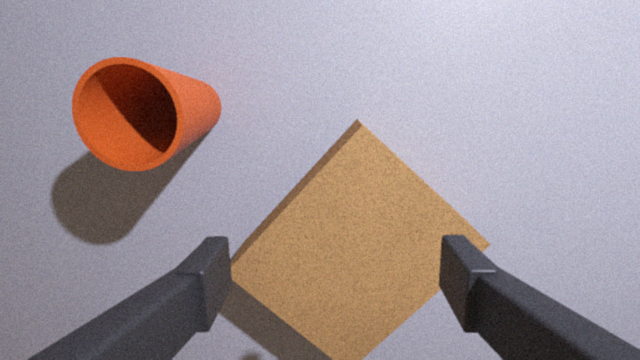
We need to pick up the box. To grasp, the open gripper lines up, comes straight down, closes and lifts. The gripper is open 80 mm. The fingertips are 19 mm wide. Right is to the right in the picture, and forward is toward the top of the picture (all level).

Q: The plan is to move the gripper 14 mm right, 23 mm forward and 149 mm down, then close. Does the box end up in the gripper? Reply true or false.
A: false

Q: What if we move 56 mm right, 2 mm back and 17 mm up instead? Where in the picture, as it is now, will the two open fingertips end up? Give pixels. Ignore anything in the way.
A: (382, 292) and (624, 292)

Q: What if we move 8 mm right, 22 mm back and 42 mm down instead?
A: (270, 263) and (428, 263)

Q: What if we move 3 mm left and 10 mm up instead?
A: (214, 275) and (438, 274)

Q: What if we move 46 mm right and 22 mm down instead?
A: (348, 241) and (533, 239)
